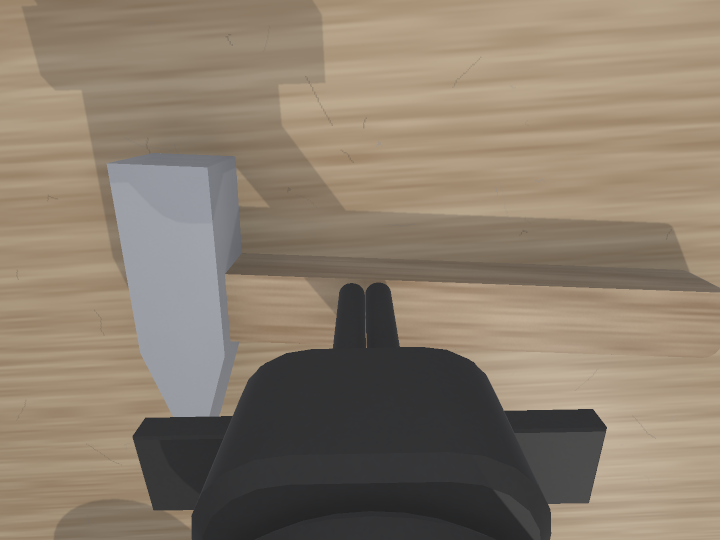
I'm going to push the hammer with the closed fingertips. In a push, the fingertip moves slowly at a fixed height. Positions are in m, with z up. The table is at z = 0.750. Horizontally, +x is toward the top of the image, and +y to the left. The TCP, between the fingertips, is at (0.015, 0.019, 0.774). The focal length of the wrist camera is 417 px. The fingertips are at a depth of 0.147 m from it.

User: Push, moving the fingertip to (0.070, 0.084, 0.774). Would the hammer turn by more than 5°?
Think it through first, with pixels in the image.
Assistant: The push goes from (365, 306) to (155, 146).
In the image, it goes mostly left.
The center of mass is at (219, 290). Projected to the push's height, it's at (211, 301).
The push's line passes above the center of mass.
Pushing left, above the center of mass, turns it counterclockwise.
Answer: Yes.
